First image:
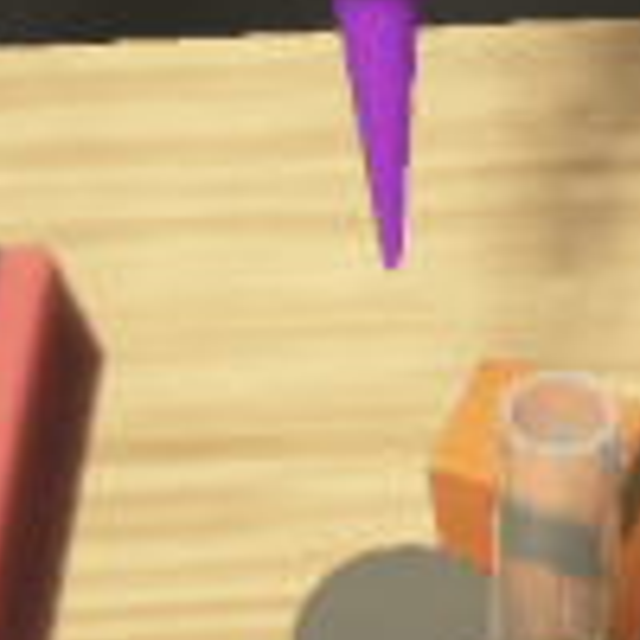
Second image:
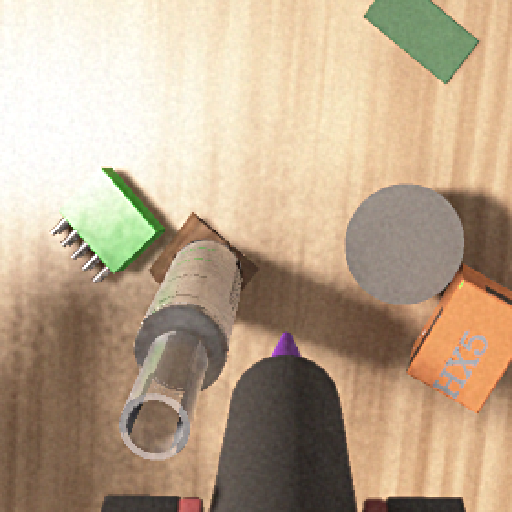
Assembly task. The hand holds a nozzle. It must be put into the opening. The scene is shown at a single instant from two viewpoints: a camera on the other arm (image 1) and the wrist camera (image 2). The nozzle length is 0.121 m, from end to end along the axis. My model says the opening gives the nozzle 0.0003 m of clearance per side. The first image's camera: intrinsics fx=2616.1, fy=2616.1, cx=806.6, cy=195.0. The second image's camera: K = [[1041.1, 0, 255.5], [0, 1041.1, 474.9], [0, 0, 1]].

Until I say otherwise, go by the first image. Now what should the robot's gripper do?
Tilt the nozzle's rear end 3° to the right, pivoting on its leading end. Move the nozzle 20.2 mm to the right and 24.9 mm nearer to the camera. Then guide it straight in.
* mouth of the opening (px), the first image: [559, 412]
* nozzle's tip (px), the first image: [391, 265]
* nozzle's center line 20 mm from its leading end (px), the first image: [384, 136]
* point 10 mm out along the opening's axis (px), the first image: [563, 348]
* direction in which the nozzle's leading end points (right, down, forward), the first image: [-0.06, 0.77, 0.63]
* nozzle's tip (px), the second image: [286, 337]
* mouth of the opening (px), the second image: [154, 427]
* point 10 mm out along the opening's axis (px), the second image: [148, 445]
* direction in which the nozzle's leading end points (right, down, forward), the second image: [0.03, -0.35, 0.94]
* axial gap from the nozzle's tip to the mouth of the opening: 0.2 mm
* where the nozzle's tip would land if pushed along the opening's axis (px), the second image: [286, 337]
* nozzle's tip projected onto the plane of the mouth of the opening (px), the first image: [391, 266]
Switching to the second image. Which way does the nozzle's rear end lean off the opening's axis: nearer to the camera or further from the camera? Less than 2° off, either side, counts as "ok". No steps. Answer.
nearer
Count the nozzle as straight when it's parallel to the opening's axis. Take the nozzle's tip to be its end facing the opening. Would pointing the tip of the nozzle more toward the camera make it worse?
No
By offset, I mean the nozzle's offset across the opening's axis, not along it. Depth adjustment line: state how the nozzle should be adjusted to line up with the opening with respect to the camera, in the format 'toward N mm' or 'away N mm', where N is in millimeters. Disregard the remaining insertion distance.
away 23.5 mm
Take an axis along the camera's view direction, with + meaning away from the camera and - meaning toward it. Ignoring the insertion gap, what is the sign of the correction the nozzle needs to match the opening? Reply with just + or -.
+
